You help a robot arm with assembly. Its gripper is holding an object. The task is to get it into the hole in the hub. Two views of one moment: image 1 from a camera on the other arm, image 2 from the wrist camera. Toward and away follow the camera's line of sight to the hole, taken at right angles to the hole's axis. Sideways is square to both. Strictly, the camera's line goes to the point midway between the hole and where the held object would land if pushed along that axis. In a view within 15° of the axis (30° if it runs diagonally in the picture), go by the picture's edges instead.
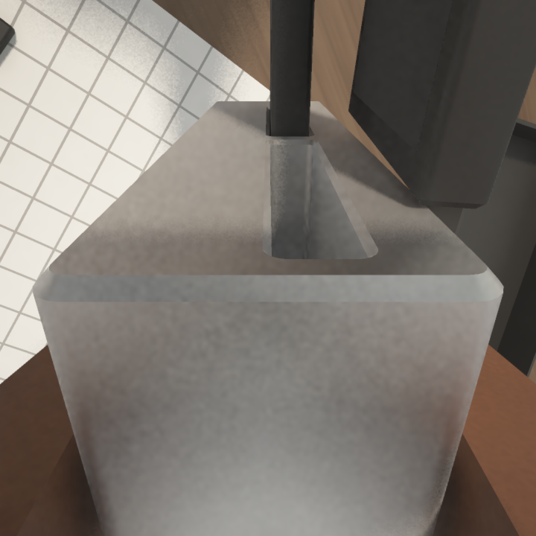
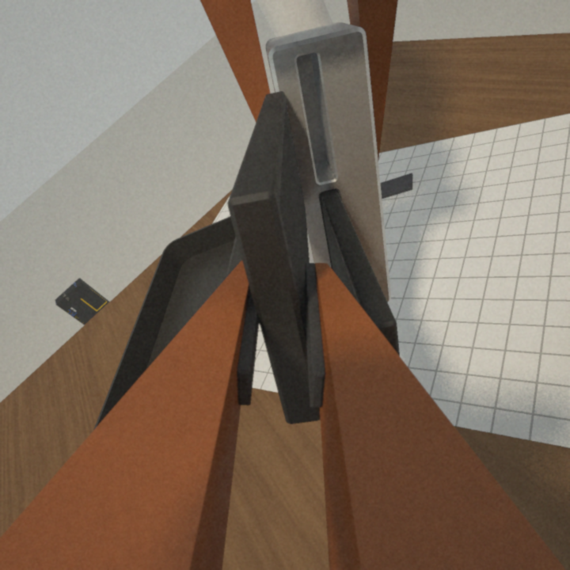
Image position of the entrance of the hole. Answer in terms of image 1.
(300, 175)

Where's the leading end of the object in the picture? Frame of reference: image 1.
(394, 147)

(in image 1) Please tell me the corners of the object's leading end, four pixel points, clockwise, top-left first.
(351, 115), (380, 117), (477, 209), (421, 205)

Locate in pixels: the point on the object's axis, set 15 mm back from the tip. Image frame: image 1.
(417, 43)

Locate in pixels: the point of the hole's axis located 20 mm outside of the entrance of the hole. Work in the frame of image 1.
(306, 11)

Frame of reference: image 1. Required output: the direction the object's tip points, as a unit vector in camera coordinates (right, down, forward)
[-0.07, 0.86, 0.50]

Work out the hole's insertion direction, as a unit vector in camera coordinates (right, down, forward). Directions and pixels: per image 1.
[0.00, 0.89, 0.45]

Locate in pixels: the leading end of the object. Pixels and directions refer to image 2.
(286, 156)

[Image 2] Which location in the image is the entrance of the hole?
(317, 122)

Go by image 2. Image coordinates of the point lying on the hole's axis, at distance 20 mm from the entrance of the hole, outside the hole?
(324, 134)

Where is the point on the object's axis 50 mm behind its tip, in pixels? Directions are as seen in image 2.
(285, 193)

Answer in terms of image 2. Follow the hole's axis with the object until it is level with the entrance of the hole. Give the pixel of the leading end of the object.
(286, 154)

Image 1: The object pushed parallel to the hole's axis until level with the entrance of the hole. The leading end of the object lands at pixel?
(393, 158)

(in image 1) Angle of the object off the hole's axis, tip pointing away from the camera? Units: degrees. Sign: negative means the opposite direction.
+3

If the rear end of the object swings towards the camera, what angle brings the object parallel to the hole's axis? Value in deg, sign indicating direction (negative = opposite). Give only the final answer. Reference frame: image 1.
-3

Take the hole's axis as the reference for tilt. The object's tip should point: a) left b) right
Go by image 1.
b

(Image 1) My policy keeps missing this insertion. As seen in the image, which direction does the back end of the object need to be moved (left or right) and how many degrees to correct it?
Left, 4 degrees

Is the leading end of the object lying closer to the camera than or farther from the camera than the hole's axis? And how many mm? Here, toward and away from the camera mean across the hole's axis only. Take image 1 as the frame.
Farther, 13.2 mm

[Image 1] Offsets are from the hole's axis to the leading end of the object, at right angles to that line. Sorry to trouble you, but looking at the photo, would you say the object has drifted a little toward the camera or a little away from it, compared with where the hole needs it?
away

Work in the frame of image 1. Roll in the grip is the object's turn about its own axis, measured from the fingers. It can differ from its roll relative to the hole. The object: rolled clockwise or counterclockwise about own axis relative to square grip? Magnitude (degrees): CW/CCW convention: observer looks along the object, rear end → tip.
Counterclockwise, 12 deg

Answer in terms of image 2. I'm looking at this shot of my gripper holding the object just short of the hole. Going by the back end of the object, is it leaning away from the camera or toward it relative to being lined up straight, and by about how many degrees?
Toward the camera, 4°

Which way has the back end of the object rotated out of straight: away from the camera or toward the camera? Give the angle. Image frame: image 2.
Toward the camera, 4°
